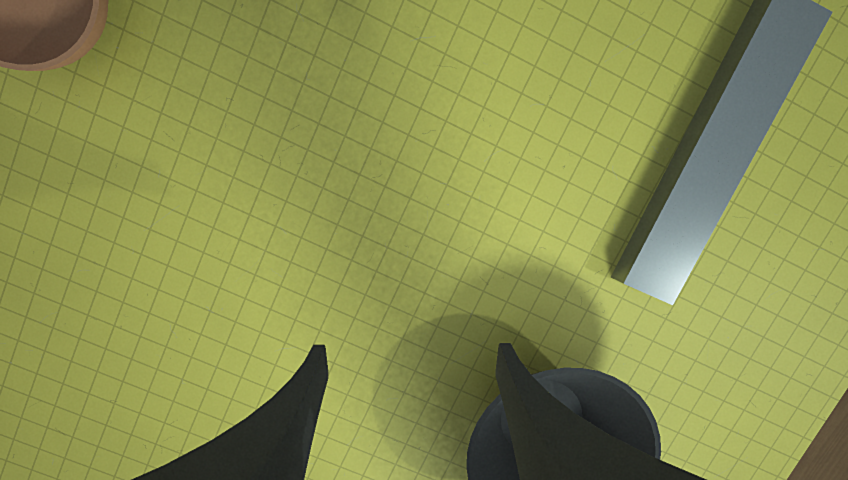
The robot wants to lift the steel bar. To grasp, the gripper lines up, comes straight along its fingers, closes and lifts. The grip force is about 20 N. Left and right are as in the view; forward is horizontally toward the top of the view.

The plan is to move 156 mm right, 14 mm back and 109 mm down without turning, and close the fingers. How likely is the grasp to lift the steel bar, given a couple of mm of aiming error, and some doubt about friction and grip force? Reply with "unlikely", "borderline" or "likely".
unlikely

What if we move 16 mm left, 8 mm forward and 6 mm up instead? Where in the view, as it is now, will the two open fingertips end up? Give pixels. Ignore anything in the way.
[273, 346] and [455, 345]

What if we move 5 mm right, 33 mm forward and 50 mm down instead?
[360, 243] and [486, 243]
